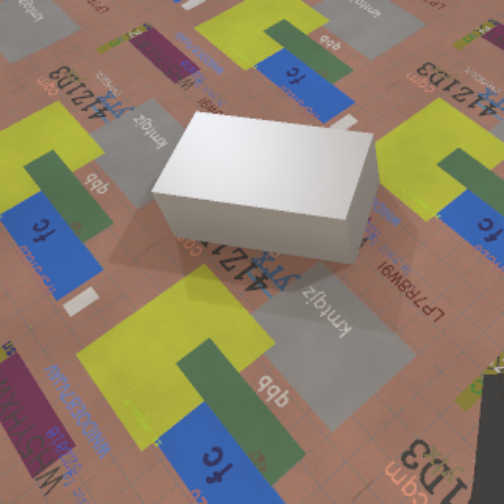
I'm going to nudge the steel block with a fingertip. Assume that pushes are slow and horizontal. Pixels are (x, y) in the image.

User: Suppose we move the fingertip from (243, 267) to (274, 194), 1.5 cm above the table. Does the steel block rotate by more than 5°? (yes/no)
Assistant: no
